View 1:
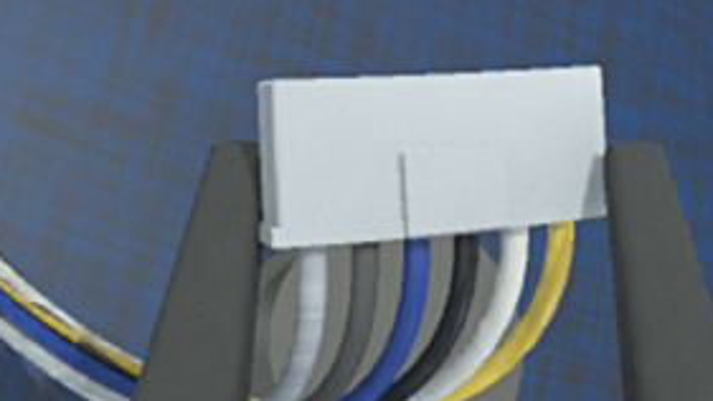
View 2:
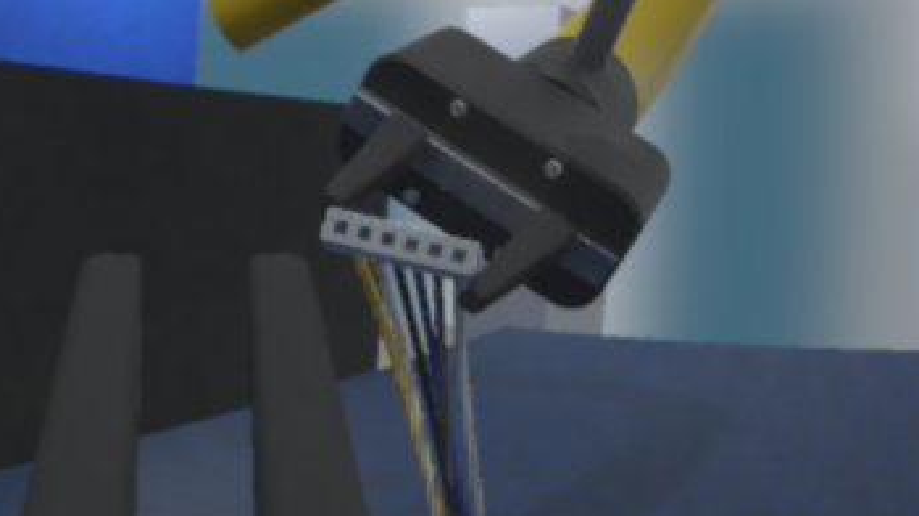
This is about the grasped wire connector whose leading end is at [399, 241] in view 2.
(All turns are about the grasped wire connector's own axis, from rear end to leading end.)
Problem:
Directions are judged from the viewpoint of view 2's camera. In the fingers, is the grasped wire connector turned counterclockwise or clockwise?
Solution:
counterclockwise
